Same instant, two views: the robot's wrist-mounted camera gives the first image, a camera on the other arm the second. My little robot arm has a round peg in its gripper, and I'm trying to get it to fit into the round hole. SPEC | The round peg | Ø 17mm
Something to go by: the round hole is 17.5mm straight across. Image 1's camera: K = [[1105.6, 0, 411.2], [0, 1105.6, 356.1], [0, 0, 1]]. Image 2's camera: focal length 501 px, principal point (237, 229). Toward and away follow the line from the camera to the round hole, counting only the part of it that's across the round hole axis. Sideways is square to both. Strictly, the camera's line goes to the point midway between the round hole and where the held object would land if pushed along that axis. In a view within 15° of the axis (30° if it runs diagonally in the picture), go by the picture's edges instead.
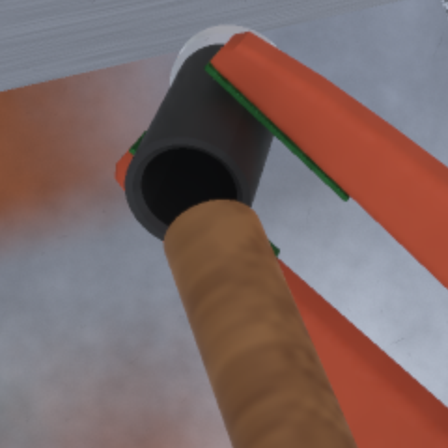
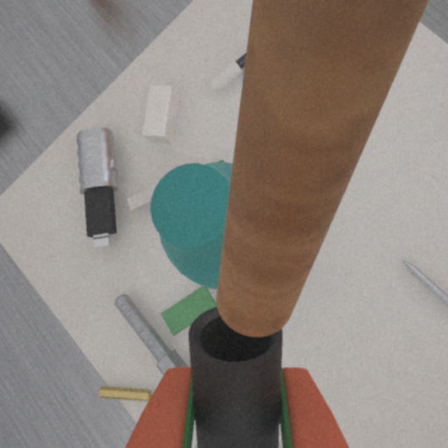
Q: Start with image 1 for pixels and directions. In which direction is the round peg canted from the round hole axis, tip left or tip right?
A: Left
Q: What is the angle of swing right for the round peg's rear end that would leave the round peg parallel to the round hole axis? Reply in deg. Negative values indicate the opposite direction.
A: -28
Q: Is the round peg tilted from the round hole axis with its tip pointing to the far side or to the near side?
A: Near side
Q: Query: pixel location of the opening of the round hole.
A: (187, 195)
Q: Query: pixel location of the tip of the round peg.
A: (211, 233)
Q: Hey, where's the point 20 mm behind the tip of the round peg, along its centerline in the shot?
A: (244, 317)
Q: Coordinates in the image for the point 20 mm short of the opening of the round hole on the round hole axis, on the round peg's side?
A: (163, 253)
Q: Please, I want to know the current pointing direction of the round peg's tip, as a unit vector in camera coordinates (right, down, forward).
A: [-0.37, -0.74, 0.57]
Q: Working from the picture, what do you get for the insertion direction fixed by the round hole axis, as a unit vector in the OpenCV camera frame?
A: [0.04, -0.60, 0.80]
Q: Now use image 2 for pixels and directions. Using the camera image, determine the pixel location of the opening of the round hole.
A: (235, 332)
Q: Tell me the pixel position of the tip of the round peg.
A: (254, 302)
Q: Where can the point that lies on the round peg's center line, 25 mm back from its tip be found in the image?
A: (270, 242)
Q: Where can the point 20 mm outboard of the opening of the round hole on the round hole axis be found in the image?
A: (234, 262)
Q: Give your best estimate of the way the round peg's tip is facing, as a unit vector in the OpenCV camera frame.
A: [-0.09, 0.55, 0.83]
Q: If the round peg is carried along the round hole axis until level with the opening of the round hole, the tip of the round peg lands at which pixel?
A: (254, 346)
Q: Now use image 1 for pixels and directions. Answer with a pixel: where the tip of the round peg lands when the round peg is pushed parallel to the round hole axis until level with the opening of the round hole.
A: (224, 197)
